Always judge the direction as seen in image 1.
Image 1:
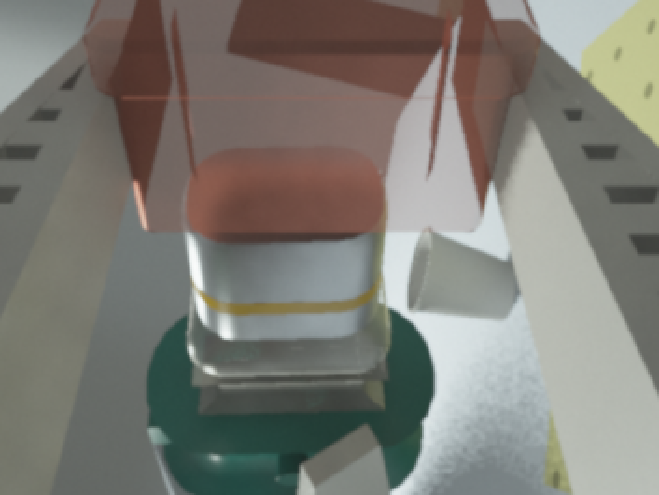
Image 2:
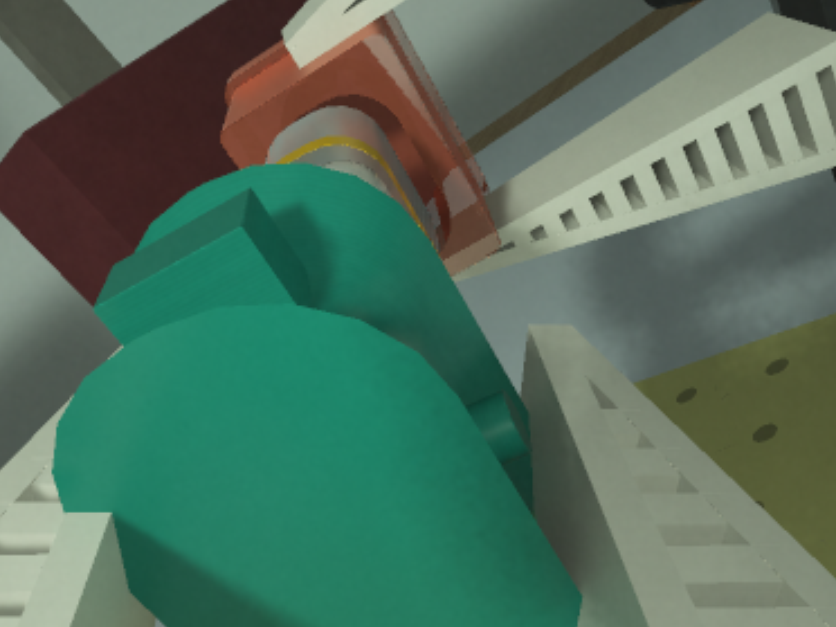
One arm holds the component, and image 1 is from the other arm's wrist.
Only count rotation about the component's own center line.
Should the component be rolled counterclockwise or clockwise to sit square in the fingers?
counterclockwise
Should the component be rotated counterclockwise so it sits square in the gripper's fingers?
yes
